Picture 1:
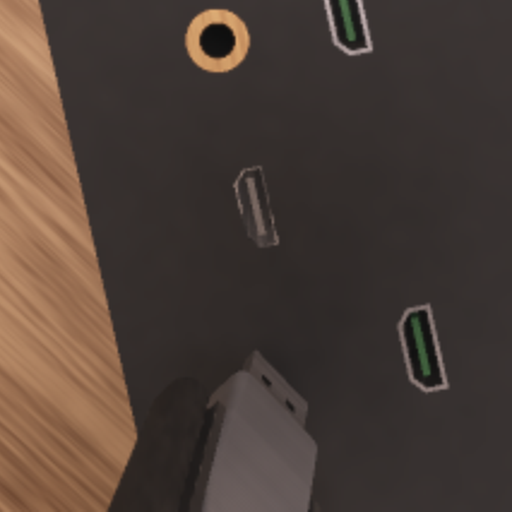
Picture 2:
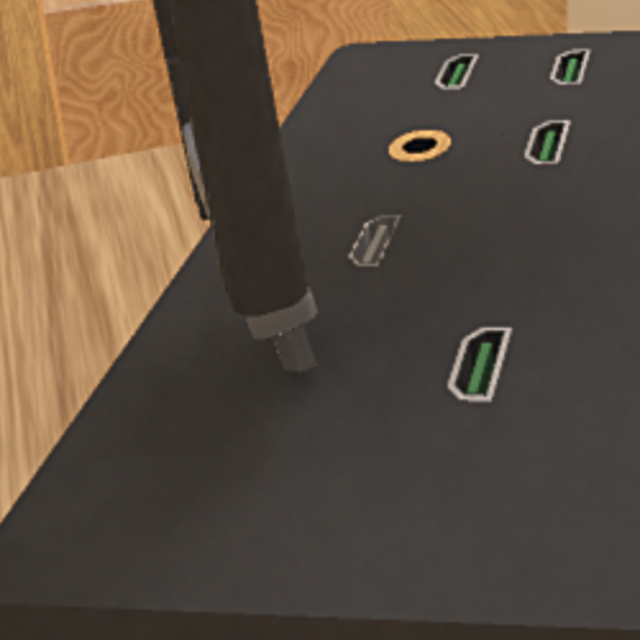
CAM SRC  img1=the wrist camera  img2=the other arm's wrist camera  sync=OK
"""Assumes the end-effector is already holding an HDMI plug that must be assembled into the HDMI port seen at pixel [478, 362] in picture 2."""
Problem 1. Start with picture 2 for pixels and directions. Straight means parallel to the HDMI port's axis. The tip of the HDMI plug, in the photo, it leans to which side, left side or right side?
right
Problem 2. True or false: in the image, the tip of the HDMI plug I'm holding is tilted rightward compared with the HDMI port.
True
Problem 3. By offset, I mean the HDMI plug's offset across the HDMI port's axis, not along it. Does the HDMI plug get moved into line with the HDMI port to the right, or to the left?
right
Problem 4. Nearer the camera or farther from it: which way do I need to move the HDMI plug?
Nearer the camera.
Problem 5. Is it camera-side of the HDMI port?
No.
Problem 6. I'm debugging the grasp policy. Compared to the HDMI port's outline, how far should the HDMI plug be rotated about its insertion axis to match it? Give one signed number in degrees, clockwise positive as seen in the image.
32°
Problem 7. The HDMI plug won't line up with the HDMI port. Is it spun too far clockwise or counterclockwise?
It's spun 32° too far counterclockwise.
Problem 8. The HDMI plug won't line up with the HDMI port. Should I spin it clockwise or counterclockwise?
Spin it 32° clockwise.
